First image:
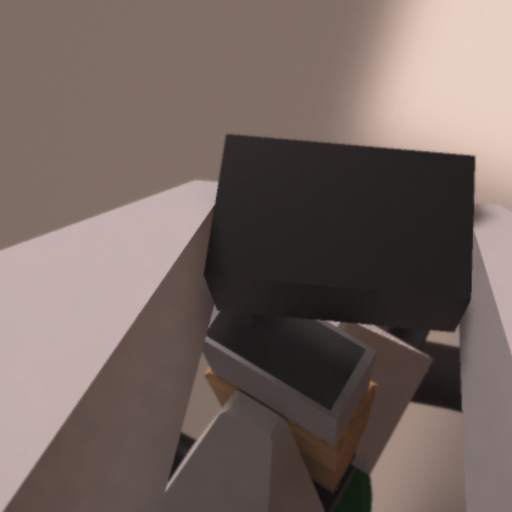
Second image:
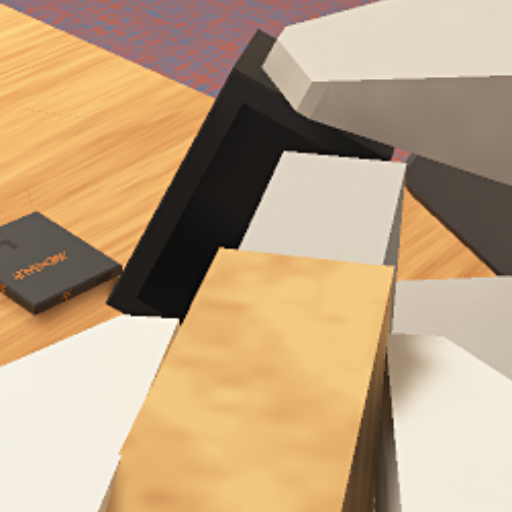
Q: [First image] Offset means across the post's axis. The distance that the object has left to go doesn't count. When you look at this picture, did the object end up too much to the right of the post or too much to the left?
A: right
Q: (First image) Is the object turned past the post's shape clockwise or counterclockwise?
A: counterclockwise
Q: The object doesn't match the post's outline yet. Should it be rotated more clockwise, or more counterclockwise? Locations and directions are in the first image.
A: It should be rotated more clockwise.
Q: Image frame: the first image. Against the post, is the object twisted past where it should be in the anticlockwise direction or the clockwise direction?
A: anticlockwise
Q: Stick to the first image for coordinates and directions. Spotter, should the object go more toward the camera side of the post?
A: Yes
